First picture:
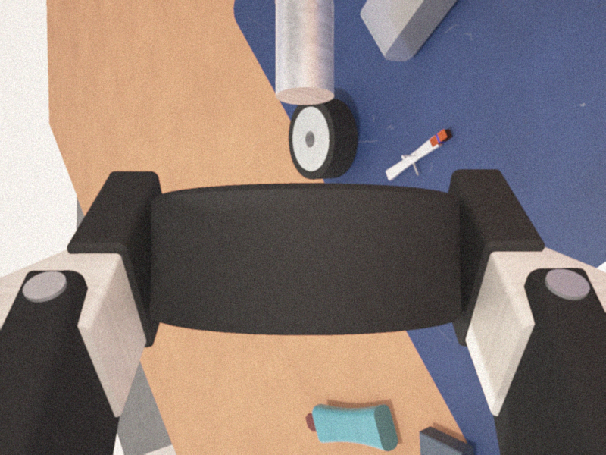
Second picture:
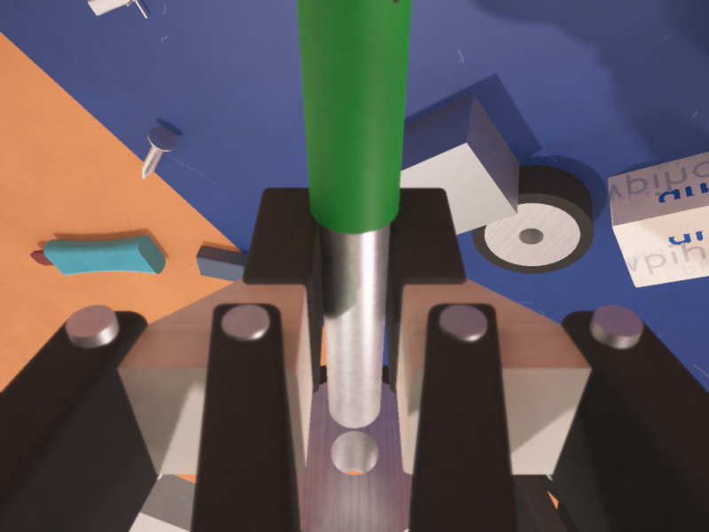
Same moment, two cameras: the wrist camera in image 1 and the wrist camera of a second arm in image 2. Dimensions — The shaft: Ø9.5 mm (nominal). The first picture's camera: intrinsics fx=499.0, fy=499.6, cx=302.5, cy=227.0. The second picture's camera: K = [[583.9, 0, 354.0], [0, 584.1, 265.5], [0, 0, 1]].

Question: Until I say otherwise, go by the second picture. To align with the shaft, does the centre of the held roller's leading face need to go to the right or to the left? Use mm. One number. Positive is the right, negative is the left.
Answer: -0.1
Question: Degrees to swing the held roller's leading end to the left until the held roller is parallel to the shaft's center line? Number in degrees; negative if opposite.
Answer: 0
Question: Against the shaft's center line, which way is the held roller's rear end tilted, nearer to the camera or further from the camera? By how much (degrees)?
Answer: 0°
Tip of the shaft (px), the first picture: (304, 96)
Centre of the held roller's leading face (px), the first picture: (305, 201)
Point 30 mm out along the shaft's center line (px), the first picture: (305, 281)
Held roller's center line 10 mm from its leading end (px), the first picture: (305, 263)
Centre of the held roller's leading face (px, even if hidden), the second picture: (354, 452)
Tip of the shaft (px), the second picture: (354, 405)
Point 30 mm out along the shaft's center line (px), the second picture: (354, 481)
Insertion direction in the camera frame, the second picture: [0.00, -0.72, -0.69]
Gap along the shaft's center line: 17.1 mm
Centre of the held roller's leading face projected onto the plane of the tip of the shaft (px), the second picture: (354, 405)
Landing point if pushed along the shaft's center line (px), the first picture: (304, 96)
